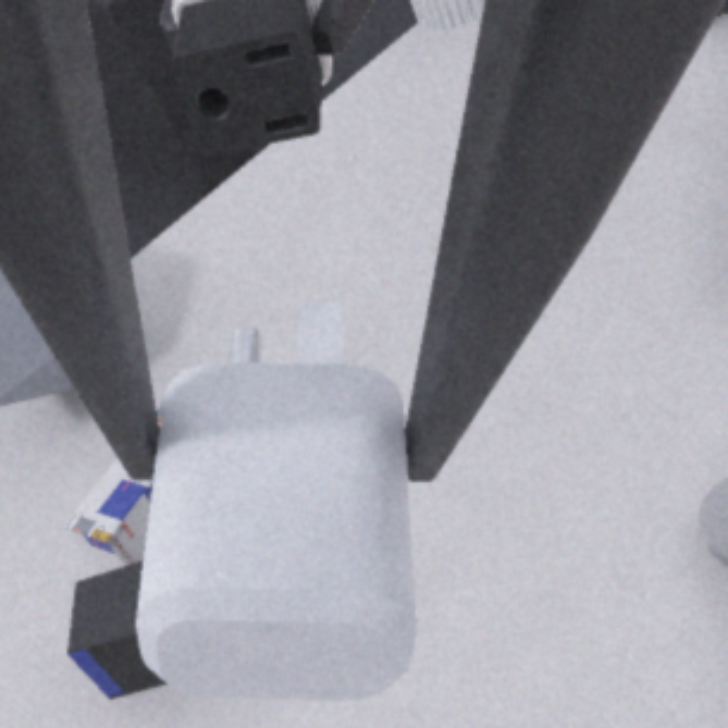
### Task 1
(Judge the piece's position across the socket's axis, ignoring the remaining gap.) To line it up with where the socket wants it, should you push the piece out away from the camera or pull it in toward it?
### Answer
Pull in
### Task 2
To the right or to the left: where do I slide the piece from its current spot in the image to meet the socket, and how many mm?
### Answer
To the left, 9.3 mm
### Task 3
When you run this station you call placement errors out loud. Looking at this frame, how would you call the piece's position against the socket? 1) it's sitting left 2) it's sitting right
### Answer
2
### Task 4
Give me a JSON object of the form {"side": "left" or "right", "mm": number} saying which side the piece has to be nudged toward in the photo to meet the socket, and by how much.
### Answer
{"side": "left", "mm": 9.3}
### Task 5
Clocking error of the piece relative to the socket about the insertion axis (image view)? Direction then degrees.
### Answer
CW 14 deg
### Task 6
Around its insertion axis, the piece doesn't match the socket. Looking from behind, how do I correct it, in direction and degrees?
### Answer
Counter-clockwise by 14°
